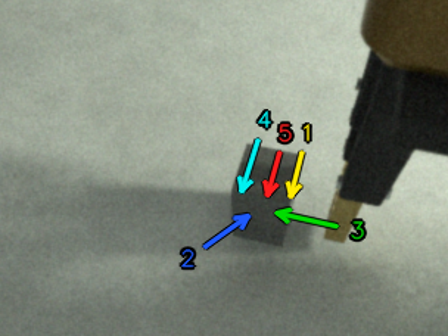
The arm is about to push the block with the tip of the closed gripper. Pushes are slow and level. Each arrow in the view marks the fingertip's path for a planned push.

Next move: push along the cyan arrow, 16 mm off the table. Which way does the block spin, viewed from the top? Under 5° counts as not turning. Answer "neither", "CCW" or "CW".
CCW
